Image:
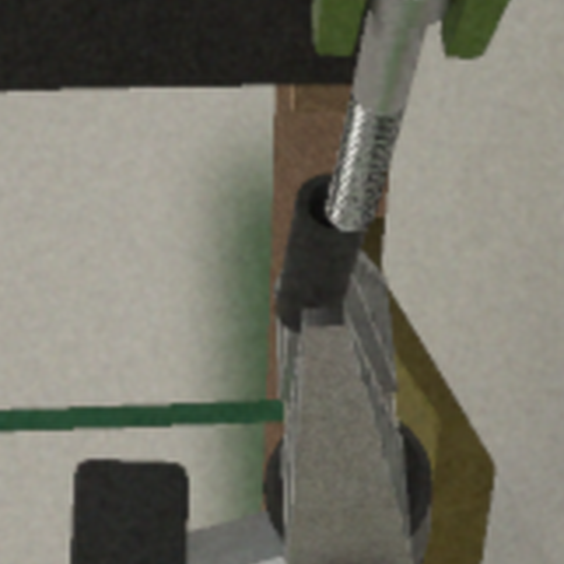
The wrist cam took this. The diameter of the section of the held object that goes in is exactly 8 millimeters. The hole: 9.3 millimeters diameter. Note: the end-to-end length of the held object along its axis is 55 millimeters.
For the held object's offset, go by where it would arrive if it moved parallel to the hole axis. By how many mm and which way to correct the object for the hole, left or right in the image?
3.0 mm left
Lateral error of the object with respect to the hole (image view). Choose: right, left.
Right
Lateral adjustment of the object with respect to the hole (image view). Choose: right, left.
Left
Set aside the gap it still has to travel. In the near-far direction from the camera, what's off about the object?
It's too near the camera.
